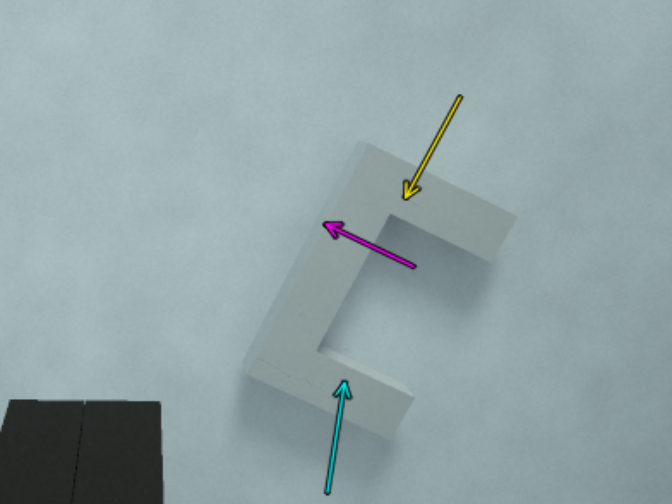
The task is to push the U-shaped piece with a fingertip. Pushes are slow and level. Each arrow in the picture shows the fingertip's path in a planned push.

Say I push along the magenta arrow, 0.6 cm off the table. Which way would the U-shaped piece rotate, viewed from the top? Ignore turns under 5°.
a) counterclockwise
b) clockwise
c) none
a
